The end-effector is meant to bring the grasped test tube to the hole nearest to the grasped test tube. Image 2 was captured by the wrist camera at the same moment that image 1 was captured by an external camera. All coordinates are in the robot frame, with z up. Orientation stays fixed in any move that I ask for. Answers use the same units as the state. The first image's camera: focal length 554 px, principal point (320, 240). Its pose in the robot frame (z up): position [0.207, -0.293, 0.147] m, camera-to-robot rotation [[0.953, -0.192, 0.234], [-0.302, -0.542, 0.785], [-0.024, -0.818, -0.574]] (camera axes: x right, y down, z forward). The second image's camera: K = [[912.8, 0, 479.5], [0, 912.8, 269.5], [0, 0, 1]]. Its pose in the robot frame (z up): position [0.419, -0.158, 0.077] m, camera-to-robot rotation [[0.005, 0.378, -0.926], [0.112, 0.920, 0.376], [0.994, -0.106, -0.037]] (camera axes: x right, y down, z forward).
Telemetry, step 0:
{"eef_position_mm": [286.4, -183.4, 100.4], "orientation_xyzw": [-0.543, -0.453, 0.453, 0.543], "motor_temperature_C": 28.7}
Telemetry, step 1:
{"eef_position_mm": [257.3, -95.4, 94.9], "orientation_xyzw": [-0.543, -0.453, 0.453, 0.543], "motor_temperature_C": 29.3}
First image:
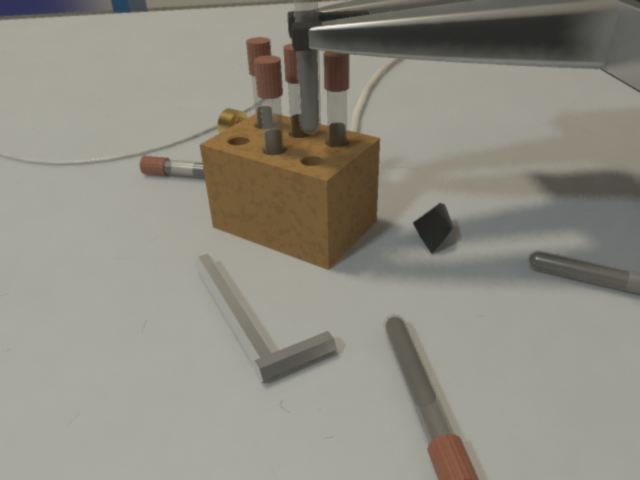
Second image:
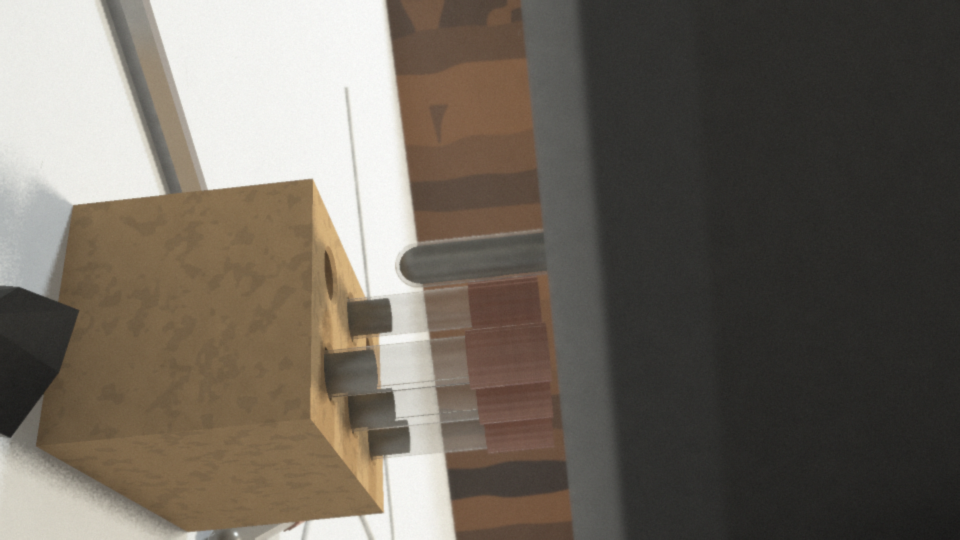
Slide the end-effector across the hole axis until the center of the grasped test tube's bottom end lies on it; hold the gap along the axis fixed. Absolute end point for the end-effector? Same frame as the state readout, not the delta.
[257.8, -95.4, 94.9]
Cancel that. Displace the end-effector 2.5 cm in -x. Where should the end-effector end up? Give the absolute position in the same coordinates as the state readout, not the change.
[232.3, -95.4, 94.9]
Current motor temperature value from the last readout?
29.3 C
